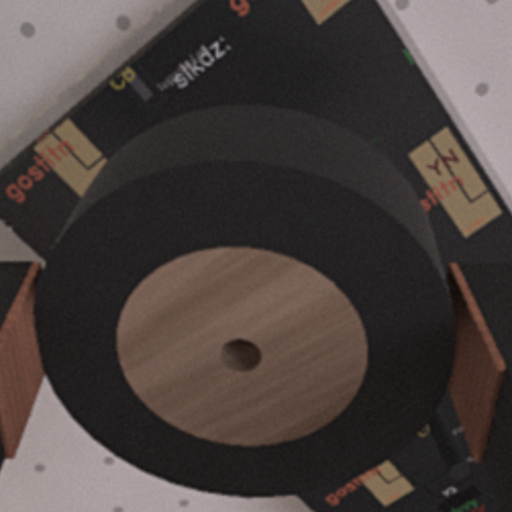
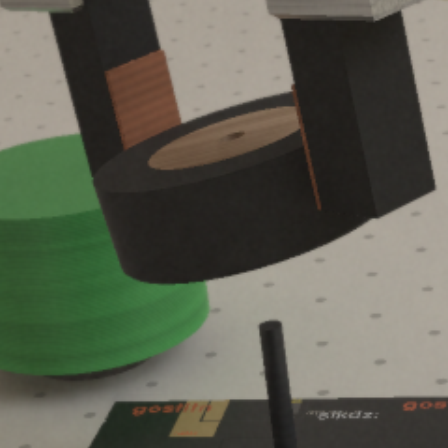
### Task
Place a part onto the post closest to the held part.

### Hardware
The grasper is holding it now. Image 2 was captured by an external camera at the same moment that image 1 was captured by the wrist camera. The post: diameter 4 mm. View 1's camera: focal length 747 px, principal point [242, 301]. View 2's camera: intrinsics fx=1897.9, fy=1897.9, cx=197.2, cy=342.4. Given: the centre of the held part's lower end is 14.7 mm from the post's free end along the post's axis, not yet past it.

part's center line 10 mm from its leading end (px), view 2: [242, 172]

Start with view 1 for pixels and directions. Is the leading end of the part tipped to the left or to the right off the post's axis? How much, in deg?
11° right

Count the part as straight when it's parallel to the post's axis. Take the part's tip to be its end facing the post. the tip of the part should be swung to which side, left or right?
left
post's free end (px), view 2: [270, 325]
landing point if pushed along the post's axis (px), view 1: [240, 232]
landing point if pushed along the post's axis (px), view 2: [269, 308]

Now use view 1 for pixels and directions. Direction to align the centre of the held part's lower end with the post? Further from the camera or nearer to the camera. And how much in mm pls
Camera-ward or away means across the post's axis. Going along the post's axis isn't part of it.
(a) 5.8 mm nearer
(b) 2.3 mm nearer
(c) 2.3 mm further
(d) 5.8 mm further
d

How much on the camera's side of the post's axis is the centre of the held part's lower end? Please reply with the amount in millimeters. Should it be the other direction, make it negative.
5.8

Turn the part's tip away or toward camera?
away

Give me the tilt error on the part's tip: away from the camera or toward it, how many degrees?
Toward the camera, 2°
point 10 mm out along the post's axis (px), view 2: [263, 269]

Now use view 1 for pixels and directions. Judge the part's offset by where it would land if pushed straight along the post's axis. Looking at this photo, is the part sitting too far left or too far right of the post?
It's sitting too far left.
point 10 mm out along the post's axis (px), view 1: [286, 290]
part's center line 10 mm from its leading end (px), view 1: [245, 323]
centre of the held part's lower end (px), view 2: [259, 227]
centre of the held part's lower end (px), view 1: [251, 279]
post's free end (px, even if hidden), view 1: [276, 259]
